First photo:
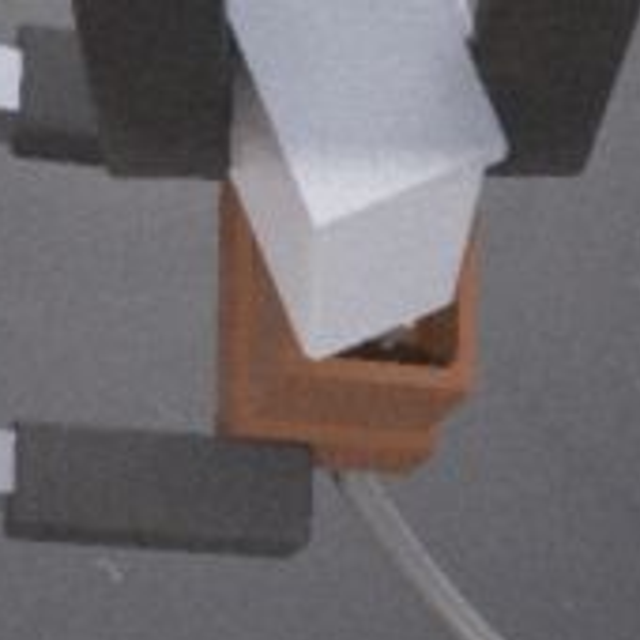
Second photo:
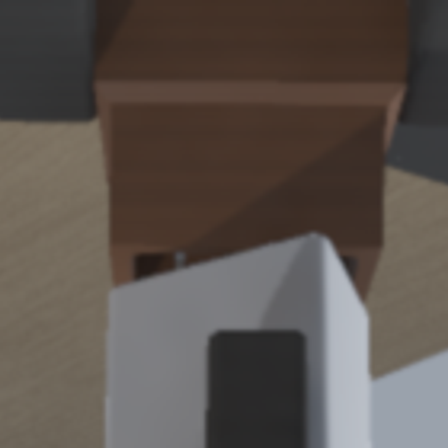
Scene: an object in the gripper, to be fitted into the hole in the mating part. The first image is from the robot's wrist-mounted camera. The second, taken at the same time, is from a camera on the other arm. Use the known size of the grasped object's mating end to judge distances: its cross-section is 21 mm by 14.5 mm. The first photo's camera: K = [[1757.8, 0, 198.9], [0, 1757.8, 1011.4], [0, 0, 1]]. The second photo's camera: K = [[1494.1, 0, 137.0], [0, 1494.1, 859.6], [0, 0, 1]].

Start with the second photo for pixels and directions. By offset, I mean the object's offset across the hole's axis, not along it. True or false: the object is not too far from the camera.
True
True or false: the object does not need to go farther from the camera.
False
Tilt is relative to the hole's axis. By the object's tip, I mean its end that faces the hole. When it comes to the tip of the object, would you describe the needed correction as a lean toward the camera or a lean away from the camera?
Toward
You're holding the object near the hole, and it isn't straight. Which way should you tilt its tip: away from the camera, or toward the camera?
toward
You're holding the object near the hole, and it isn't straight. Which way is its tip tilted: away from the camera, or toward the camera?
away
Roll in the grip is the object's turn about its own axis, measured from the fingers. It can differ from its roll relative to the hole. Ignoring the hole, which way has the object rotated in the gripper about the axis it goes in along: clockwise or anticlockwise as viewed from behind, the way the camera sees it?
anticlockwise
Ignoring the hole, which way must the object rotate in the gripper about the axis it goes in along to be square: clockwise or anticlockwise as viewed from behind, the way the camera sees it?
clockwise
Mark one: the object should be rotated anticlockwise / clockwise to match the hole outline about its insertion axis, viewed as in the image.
clockwise
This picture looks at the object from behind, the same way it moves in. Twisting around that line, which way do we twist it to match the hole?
Clockwise.
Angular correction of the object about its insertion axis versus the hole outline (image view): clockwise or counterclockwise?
clockwise
